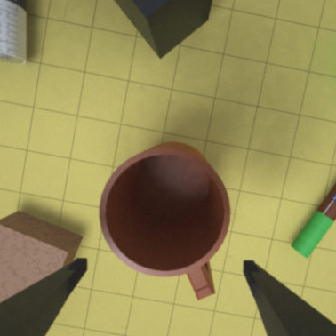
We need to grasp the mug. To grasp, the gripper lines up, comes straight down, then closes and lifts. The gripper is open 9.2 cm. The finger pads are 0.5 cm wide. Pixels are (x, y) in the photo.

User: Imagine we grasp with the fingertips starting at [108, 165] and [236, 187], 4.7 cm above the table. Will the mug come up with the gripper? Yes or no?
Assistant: Yes
